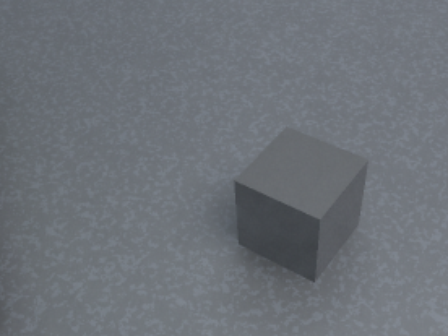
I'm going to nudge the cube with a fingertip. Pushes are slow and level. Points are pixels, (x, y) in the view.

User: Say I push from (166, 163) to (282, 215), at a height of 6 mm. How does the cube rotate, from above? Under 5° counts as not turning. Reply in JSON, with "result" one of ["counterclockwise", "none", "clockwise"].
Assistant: {"result": "none"}
